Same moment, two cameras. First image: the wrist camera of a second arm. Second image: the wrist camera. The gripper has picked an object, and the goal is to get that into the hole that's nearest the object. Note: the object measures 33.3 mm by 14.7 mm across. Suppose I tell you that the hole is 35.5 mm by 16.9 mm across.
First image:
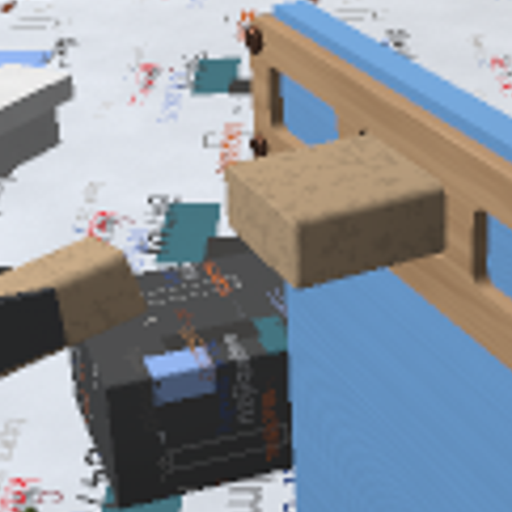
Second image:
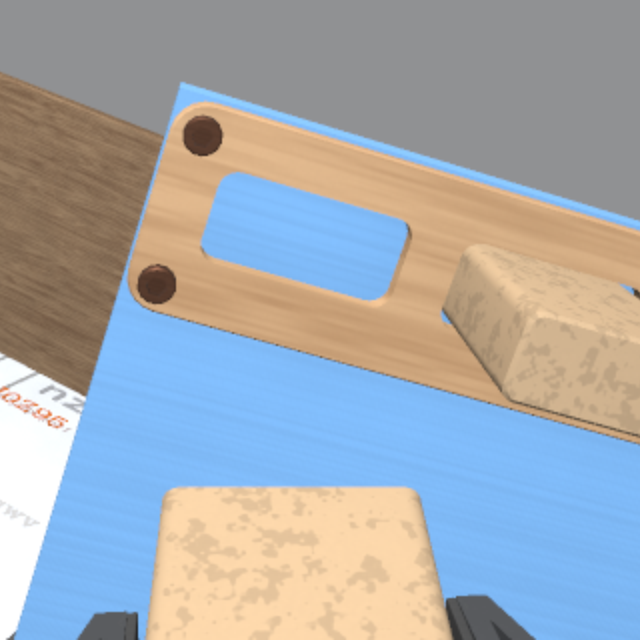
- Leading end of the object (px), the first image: (119, 271)
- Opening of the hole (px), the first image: (301, 120)
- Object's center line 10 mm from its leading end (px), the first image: (77, 289)
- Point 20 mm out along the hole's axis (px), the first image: (220, 137)
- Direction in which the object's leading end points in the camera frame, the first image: [0.87, -0.40, 0.30]
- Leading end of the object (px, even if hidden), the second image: (290, 527)
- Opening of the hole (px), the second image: (306, 241)
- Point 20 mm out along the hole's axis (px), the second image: (322, 278)
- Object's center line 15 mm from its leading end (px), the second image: (295, 624)
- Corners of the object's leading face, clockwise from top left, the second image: (166, 487), (416, 487), (409, 566), (170, 566)
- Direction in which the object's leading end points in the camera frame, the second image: [0.00, -0.39, 0.92]
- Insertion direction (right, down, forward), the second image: [-0.06, -0.20, 0.98]
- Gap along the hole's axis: 46 mm
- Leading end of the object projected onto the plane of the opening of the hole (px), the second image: (264, 376)
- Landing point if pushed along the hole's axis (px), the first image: (306, 226)

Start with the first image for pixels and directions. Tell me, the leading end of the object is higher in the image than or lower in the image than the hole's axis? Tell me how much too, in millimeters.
Lower, 24 mm

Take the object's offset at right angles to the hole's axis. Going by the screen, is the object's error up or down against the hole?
The error is down on the screen.

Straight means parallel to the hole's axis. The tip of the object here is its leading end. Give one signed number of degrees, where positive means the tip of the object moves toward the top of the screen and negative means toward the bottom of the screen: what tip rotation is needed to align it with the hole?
-10

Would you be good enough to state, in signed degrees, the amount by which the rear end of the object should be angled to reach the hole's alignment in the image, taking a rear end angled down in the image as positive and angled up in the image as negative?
-10°

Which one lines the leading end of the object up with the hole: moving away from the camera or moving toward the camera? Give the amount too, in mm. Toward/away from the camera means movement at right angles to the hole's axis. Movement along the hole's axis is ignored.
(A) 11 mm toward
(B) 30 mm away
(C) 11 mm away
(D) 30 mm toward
A

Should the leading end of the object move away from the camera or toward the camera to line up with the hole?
Toward

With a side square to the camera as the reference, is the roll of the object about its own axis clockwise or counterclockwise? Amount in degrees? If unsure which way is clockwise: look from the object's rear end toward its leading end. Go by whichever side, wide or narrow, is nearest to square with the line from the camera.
Clockwise, 12°

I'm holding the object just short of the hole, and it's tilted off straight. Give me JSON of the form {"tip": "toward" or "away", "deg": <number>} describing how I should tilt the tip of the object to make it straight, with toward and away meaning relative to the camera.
{"tip": "away", "deg": 5}

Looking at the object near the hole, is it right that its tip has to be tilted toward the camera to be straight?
No

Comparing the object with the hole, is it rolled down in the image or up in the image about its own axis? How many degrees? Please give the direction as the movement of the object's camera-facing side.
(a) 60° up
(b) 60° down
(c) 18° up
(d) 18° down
c

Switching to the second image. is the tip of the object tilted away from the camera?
no

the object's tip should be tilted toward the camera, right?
no
